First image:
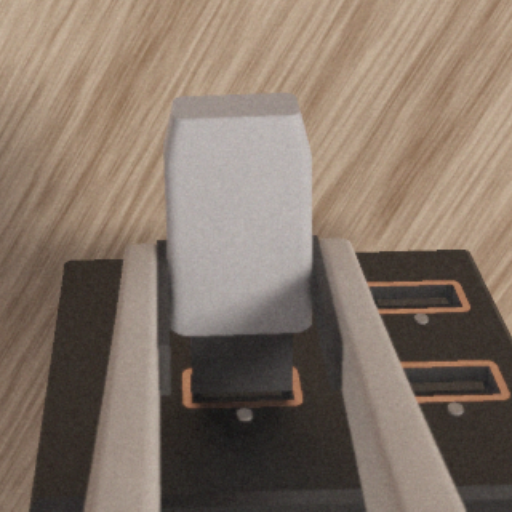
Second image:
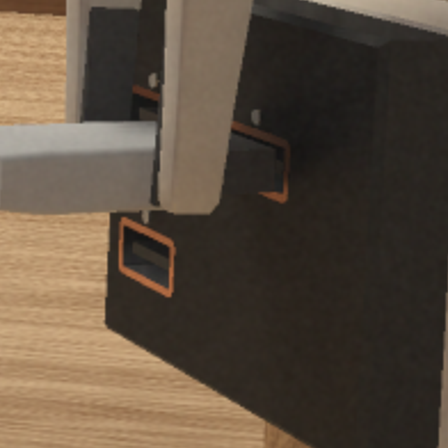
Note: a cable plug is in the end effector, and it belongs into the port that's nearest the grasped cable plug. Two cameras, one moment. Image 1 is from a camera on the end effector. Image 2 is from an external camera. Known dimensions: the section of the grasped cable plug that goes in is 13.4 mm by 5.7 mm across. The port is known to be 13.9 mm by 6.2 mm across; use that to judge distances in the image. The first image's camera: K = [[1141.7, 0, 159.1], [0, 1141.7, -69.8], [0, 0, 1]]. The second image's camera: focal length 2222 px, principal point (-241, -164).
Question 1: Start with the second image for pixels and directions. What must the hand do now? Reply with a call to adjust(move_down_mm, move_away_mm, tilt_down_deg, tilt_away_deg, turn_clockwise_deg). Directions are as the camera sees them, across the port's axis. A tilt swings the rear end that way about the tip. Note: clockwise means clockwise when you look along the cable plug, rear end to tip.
adjust(0.1, 0.0, 0, 0, 0)
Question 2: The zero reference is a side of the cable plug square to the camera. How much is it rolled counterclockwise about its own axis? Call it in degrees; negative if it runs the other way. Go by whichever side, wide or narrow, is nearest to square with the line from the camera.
-13
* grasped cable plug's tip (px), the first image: (241, 379)
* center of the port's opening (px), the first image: (241, 386)
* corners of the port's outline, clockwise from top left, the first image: (189, 373), (289, 371), (294, 400), (191, 403)
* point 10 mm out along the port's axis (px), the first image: (240, 323)
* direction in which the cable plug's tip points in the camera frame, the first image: [0.04, 0.96, 0.26]
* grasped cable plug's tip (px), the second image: (248, 160)
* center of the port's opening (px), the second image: (255, 160)
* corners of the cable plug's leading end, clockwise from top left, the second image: (222, 129), (277, 149), (274, 192), (220, 170)
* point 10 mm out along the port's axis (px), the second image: (190, 162)
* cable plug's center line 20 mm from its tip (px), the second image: (115, 165)
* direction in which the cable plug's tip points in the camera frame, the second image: [0.94, 0.01, 0.34]
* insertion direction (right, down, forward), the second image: [0.94, 0.02, 0.33]
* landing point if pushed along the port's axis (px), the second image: (255, 159)
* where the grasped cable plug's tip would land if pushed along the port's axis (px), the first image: (241, 387)
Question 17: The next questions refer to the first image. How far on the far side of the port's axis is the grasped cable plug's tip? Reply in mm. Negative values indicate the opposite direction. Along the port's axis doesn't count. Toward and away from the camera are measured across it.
-0.1
